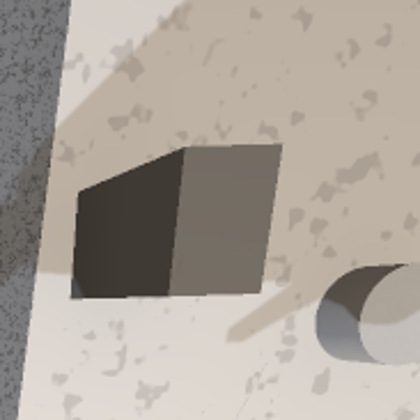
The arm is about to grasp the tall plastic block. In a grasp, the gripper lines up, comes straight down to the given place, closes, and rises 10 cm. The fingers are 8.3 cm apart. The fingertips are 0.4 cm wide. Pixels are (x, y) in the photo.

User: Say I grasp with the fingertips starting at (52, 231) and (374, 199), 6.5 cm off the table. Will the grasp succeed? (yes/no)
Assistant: yes
